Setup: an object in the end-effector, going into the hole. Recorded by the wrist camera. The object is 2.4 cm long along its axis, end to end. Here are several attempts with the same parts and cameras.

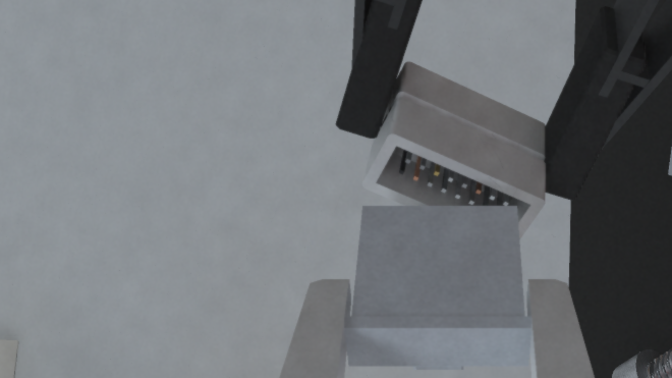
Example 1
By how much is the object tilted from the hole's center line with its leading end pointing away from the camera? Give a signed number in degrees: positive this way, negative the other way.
-4.1
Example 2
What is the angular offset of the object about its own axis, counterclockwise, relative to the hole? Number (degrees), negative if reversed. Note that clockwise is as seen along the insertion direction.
+25.7
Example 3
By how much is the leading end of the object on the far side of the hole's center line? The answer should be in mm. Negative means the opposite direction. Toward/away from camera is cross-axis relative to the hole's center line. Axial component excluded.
-1.4
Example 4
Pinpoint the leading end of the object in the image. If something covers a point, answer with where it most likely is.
[440, 222]
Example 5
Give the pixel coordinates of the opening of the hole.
[453, 193]
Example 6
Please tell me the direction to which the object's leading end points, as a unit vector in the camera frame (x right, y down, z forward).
[0.00, -0.67, 0.74]

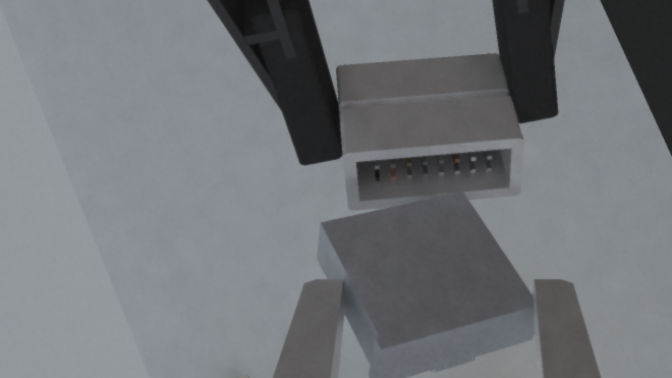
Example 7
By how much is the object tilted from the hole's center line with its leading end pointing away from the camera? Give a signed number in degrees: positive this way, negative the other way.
-4.9
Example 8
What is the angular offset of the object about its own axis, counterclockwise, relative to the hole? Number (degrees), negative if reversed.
-9.2
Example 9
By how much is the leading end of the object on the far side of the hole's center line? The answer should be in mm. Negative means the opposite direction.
+1.6
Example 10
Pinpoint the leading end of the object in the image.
[390, 223]
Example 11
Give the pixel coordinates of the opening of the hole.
[434, 175]
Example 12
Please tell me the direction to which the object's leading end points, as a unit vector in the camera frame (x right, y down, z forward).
[-0.44, -0.66, 0.61]

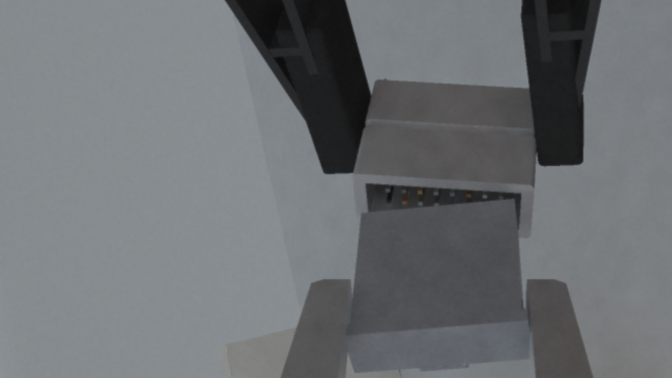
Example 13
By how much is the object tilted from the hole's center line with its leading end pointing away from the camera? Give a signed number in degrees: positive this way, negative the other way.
+4.6
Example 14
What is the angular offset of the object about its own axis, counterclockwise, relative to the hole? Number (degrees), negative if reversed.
+7.3
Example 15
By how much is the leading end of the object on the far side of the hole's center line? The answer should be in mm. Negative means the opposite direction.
0.0
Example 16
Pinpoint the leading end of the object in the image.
[440, 222]
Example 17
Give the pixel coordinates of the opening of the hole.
[443, 206]
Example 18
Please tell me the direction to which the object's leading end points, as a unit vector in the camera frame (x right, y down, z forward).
[0.00, -0.67, 0.74]

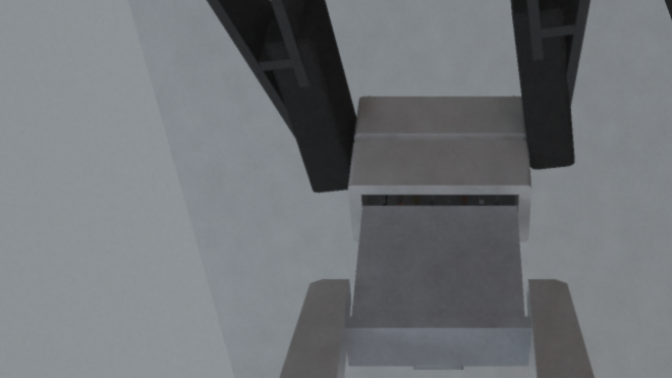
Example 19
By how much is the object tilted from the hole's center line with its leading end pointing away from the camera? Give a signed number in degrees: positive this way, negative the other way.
0.0
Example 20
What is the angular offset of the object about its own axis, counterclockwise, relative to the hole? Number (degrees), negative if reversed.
0.0
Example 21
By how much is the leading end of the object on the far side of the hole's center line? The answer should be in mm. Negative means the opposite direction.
0.0
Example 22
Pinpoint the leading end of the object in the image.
[440, 222]
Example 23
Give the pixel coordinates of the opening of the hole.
[440, 214]
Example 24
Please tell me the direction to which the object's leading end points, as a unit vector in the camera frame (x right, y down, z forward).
[0.00, -0.67, 0.74]

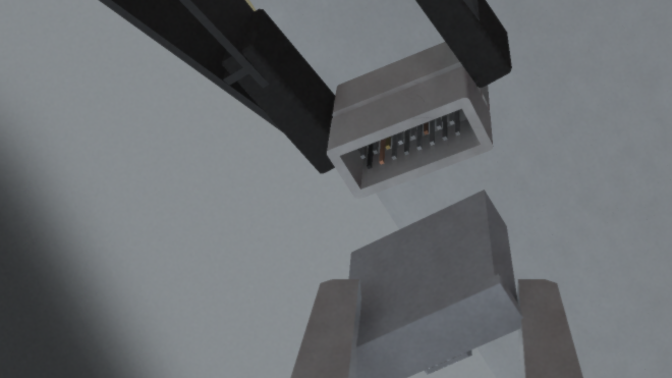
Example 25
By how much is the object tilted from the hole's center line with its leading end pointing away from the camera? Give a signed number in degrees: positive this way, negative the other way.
+5.5
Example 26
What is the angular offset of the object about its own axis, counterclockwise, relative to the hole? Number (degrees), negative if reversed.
+4.1
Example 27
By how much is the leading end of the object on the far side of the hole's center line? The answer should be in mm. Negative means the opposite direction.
-2.7
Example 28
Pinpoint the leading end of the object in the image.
[428, 238]
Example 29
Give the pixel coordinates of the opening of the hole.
[409, 150]
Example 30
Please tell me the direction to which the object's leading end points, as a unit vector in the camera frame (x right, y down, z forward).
[-0.04, -0.53, 0.85]

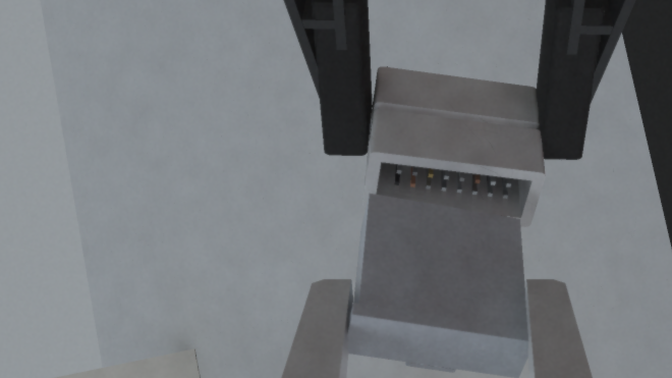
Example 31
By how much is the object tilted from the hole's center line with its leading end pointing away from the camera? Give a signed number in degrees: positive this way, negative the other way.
+0.8
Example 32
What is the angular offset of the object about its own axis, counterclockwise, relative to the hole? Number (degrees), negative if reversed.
-3.6
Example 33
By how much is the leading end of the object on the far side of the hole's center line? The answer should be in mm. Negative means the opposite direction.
-0.4
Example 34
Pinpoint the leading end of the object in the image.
[440, 222]
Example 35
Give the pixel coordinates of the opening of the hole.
[452, 190]
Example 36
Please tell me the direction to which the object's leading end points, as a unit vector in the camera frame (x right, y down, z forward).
[0.00, -0.67, 0.74]

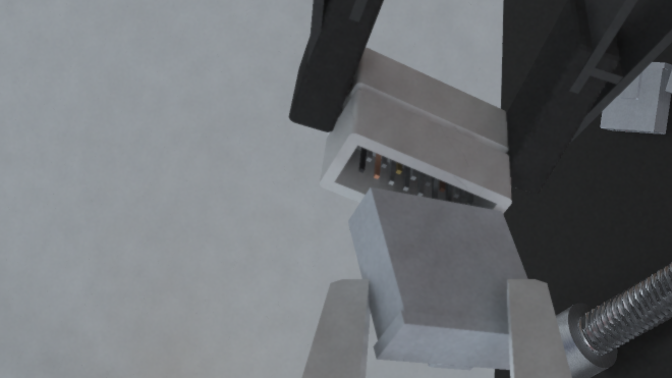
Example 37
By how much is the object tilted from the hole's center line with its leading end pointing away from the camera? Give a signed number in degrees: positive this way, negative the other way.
-6.9
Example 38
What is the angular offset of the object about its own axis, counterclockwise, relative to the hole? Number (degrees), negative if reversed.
0.0
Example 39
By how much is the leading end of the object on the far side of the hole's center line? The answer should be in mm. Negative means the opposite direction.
+0.8
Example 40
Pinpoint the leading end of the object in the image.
[426, 214]
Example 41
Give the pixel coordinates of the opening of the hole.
[416, 193]
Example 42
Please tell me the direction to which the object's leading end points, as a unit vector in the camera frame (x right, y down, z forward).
[-0.26, -0.74, 0.62]

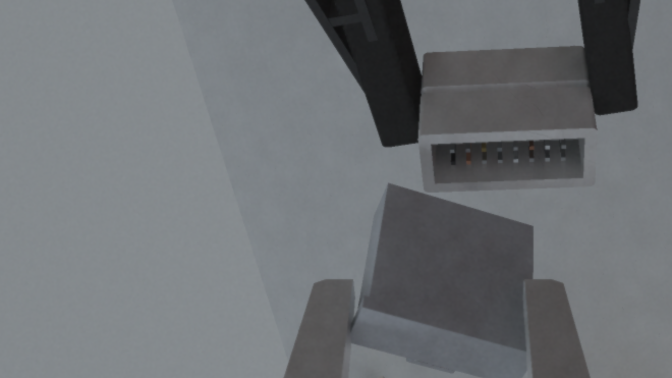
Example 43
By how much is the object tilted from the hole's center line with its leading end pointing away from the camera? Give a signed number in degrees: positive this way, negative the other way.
-1.8
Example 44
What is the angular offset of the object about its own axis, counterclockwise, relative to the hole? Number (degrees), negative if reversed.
-23.1
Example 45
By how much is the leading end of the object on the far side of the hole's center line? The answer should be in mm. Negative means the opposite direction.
+2.6
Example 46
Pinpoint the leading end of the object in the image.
[453, 219]
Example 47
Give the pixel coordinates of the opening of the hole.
[508, 161]
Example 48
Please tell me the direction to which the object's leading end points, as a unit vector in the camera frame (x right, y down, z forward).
[0.06, -0.70, 0.71]
